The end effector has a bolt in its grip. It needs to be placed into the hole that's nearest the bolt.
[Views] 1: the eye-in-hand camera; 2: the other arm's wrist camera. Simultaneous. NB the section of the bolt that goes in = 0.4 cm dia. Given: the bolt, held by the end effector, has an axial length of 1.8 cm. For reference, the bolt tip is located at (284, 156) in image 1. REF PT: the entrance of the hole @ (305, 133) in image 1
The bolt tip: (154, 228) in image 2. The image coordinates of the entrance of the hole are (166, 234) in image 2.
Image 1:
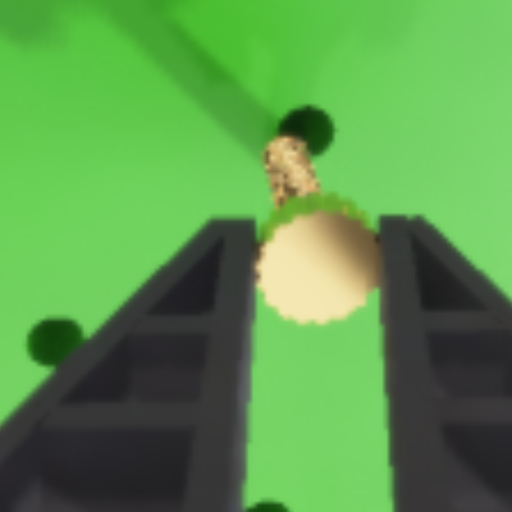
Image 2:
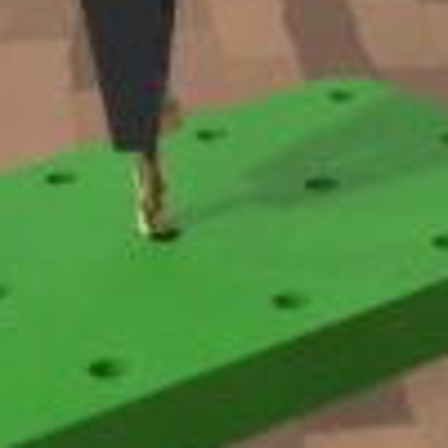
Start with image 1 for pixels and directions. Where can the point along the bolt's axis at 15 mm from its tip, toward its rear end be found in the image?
(313, 246)
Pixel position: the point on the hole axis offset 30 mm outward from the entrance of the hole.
(379, 333)
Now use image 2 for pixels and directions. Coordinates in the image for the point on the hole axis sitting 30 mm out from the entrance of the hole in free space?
(153, 25)
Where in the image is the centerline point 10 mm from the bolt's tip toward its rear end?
(149, 162)
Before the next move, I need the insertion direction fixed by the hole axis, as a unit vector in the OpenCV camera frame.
[0.03, 0.84, 0.54]
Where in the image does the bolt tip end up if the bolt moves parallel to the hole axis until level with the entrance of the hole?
(154, 229)
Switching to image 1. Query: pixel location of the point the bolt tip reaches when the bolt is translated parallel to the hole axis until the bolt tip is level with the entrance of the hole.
(284, 155)
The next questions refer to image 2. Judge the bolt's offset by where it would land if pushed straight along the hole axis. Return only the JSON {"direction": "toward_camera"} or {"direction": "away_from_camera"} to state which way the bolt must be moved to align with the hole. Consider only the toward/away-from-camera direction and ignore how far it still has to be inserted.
{"direction": "toward_camera"}
